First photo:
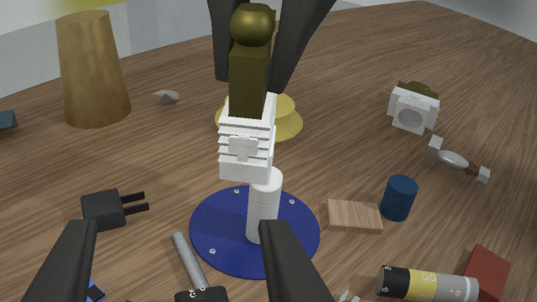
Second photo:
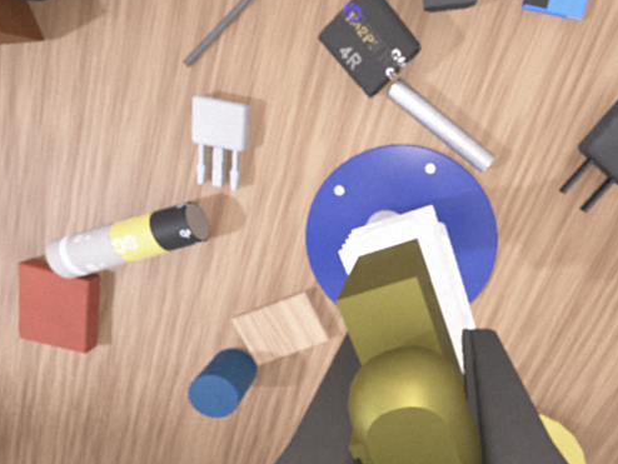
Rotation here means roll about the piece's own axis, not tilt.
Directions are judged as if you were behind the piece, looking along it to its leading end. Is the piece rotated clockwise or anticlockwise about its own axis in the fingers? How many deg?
anticlockwise, 18 degrees
